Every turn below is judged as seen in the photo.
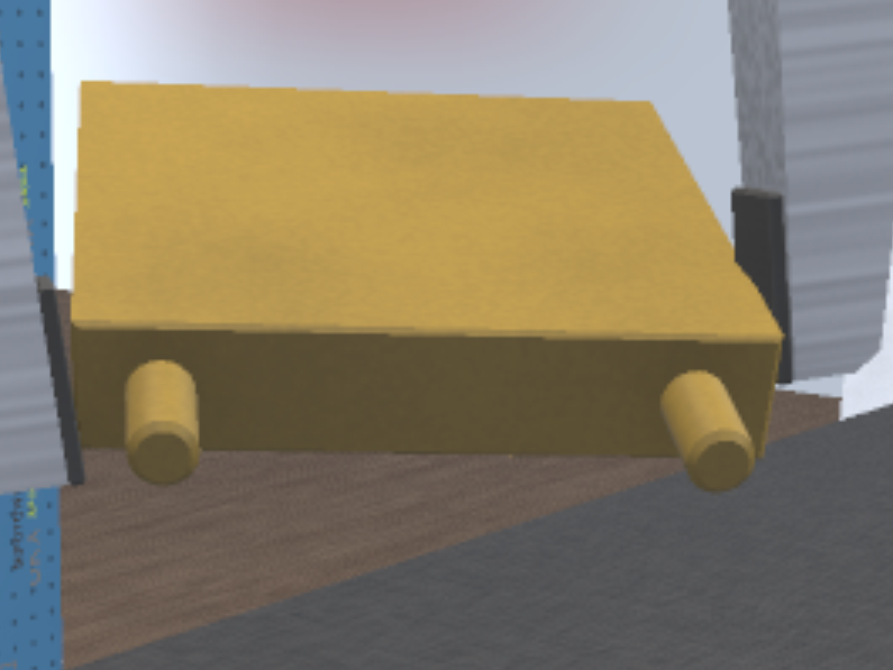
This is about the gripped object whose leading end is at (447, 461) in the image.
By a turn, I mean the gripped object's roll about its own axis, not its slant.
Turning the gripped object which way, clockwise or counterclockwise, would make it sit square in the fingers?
counterclockwise
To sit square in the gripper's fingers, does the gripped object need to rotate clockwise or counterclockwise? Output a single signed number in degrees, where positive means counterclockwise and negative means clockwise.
6.6
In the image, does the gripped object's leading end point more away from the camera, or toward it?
toward
